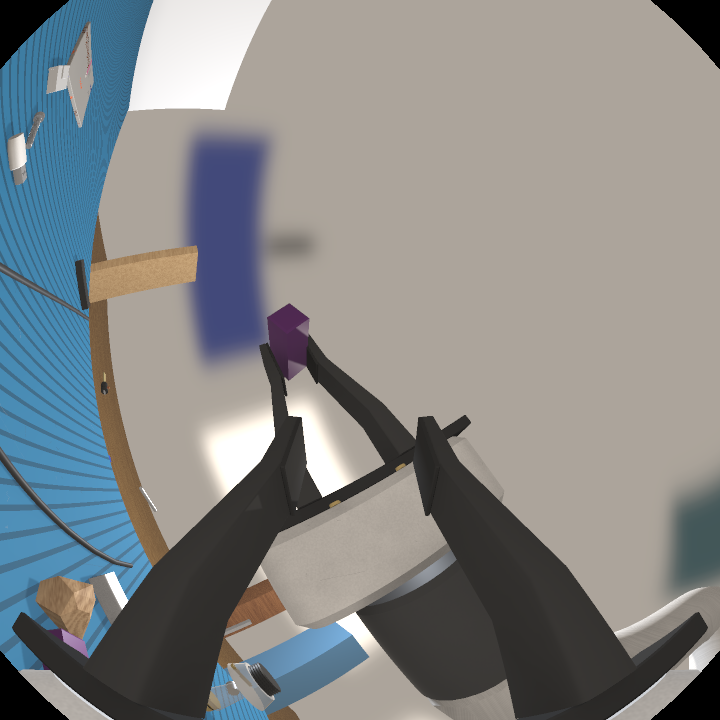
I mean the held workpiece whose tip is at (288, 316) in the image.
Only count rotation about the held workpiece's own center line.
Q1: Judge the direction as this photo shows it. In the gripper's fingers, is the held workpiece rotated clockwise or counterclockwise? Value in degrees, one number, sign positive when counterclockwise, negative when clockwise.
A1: +20

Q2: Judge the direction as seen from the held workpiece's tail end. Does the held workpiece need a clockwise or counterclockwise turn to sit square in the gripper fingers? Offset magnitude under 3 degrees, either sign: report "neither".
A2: counterclockwise

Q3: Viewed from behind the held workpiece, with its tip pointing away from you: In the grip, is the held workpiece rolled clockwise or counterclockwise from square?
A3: clockwise

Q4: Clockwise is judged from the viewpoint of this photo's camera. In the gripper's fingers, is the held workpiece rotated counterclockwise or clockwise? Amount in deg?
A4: counterclockwise, 20 degrees
